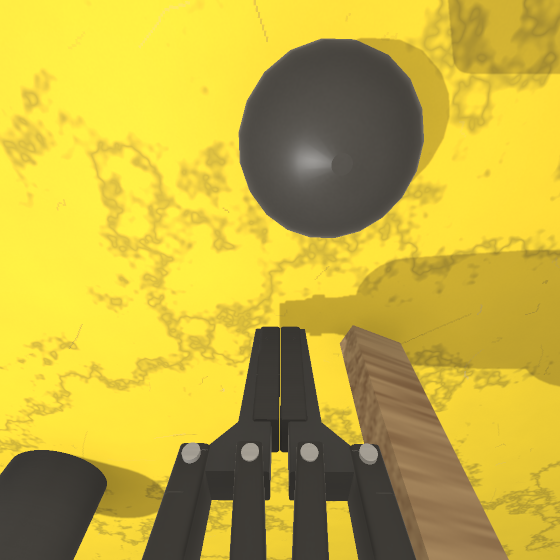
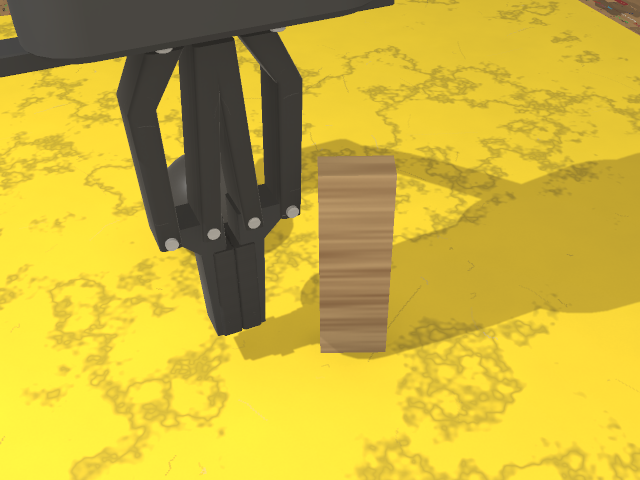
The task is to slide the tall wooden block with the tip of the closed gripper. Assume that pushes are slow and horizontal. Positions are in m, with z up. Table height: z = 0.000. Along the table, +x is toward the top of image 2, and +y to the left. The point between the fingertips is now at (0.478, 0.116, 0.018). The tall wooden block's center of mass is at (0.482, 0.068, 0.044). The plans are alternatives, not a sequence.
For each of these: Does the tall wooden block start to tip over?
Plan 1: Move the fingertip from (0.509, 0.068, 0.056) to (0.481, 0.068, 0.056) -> Yes.
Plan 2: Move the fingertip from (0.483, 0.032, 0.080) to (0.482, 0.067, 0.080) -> Yes.
